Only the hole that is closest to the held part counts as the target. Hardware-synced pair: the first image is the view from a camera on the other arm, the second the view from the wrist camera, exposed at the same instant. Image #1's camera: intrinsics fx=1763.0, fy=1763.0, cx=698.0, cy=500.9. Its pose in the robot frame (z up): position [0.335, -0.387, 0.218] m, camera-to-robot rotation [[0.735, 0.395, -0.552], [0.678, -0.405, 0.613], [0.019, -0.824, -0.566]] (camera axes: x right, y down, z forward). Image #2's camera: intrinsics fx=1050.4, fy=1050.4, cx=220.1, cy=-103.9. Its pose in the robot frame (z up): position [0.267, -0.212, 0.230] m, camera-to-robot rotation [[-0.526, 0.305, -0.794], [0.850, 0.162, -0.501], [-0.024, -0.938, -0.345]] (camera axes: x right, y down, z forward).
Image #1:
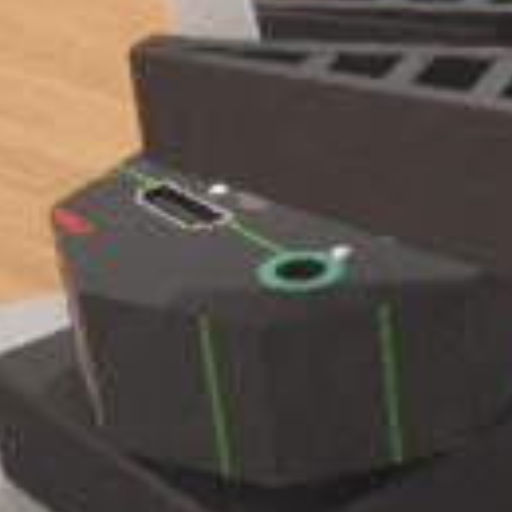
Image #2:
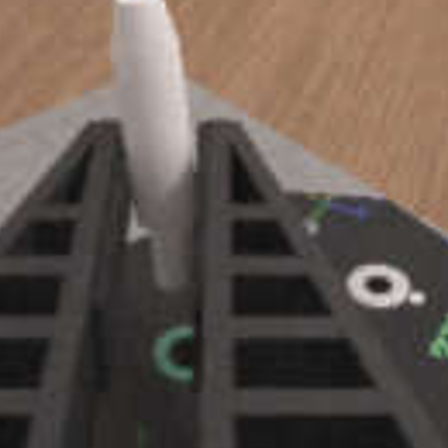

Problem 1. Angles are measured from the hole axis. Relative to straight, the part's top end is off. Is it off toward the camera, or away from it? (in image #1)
toward
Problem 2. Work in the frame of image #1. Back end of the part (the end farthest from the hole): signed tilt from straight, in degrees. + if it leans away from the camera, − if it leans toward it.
-2°
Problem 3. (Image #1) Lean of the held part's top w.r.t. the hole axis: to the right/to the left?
left
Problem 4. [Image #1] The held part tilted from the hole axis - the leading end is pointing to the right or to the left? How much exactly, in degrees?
7° right
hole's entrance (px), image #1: (300, 270)
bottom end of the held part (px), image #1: (261, 203)
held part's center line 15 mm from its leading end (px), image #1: (229, 83)
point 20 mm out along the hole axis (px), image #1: (281, 111)
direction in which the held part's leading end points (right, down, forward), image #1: [0.08, 0.78, 0.62]
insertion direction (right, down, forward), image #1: [-0.02, 0.82, 0.57]
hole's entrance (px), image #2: (189, 352)
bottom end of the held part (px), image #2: (177, 283)
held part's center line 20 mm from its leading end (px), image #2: (159, 154)
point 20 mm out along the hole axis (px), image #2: (184, 232)
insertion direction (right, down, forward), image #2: [0.02, 0.94, 0.34]
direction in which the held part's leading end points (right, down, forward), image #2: [0.11, 0.96, 0.26]
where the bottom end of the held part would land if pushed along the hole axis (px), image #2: (180, 335)
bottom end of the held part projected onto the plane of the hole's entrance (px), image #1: (271, 272)
